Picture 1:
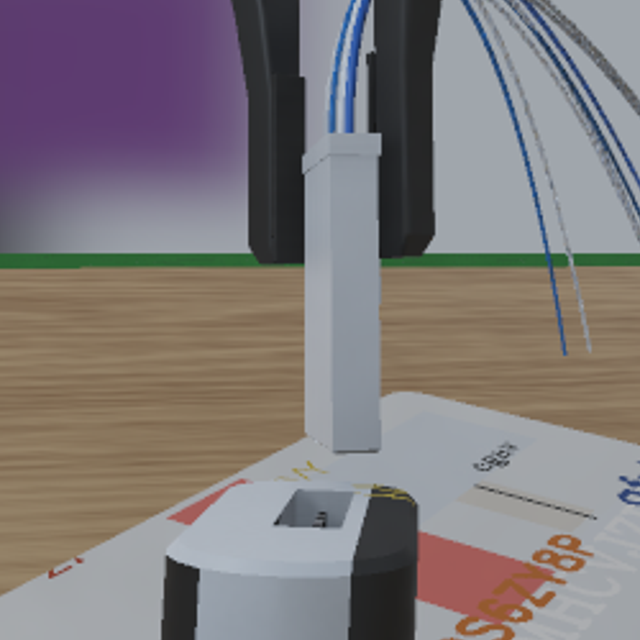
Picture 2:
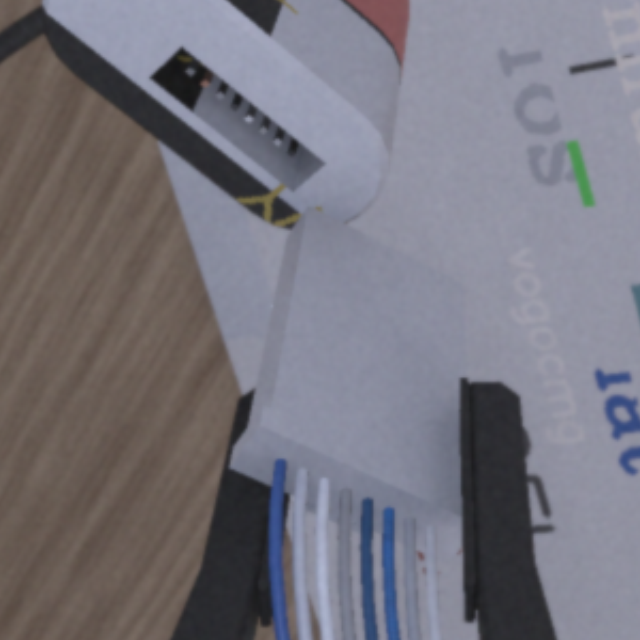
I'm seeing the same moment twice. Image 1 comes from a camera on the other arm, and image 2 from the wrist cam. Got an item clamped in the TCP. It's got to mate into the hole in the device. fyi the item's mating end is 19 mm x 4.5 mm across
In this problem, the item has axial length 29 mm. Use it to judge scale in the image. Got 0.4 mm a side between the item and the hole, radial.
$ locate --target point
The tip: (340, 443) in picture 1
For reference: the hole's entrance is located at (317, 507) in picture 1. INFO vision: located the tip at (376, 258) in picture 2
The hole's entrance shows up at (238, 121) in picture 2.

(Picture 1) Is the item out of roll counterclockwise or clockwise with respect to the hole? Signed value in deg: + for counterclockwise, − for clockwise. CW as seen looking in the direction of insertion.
13
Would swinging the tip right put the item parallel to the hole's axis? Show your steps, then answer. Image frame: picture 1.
Tip at (340, 443)
20 mm back along its center line: (338, 239)
If it were straight, that would be at (349, 240)
The difference has a component of 10.9 px left
At about 9.99 px/mm, that's 10.9 / 9.99 = 1.1 mm
Its back end leans asin(1.1 / 20) = 3° that way, so its tip points right
=> No
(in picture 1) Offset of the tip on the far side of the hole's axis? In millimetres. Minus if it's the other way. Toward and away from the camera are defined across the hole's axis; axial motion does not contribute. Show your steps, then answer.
Picture 1: tip at (340, 443), hole at (317, 507)
Picture 2: tip at (376, 258), hole at (238, 121)
Let g be the gap along the axis, d the offset away from picture 1's camera, and s the offset to the right in picture 1
s ≈ 1.8 mm
In picture 1 it looks 6.1 mm out along the axis: 0.99 g + 0.15 d = 6.1
In picture 2 it looks 18.5 mm across the axis (right is positive): 0.94 d - 0.35 s = 18.5
Solving: g = 3.1 mm, d = 20.4 mm
=> 20.4
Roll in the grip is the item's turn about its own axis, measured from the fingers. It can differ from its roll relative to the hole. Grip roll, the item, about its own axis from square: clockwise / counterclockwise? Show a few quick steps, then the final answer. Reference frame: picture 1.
Across its tip, its midline runs from (317, 444) to (363, 442)
Square in the fingers, that would run from (323, 445) to (357, 441)
So it's rolled about 32° clockwise
=> Clockwise
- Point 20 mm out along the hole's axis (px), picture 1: (328, 264)
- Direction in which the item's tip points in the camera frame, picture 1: [0.02, 0.99, -0.12]
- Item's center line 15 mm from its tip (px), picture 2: (367, 363)
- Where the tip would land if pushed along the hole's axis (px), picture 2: (378, 239)
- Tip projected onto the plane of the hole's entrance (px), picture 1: (339, 475)
